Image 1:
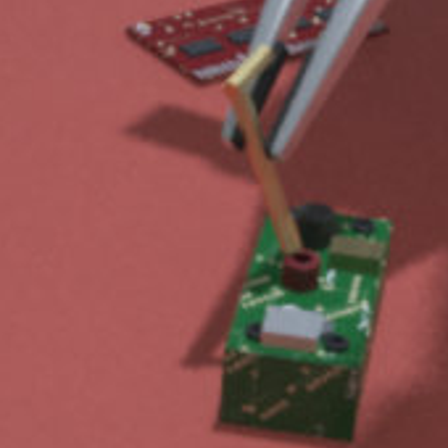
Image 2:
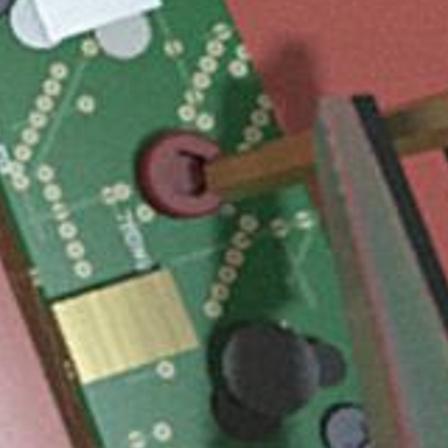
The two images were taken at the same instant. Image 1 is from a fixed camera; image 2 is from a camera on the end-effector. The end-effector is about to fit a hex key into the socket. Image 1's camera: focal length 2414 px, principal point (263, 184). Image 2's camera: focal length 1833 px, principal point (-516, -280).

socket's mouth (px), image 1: (302, 258)
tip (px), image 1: (292, 249)
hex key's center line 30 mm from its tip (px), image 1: (246, 116)
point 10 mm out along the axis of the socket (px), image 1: (306, 214)
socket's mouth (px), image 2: (189, 173)
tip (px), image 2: (221, 179)
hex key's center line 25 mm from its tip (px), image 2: (418, 126)
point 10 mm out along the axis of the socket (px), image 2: (217, 166)
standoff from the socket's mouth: 0.8 mm
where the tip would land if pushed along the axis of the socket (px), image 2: (219, 180)
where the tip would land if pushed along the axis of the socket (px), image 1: (292, 253)
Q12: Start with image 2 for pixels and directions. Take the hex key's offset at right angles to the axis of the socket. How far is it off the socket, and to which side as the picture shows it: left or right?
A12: 2.5 mm to the right
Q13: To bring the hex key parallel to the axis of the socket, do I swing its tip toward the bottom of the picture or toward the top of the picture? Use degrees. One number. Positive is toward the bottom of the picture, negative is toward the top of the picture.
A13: -6
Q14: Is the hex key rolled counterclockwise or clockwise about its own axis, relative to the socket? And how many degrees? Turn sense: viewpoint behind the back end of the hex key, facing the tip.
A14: clockwise, 18°
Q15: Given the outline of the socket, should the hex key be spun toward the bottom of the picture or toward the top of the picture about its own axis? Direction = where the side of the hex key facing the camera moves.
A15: down
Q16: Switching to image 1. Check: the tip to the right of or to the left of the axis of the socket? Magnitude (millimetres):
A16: left, 2.0 mm
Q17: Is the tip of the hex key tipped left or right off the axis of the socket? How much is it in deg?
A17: right, 22°
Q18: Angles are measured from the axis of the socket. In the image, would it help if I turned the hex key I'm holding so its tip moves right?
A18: No
